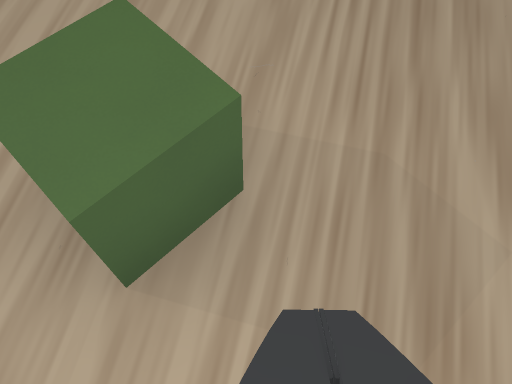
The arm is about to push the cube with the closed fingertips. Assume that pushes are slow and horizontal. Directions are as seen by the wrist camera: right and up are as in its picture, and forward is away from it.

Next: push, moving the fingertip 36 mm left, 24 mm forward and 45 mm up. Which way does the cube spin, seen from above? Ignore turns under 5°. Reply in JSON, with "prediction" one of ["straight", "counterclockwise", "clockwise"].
{"prediction": "counterclockwise"}
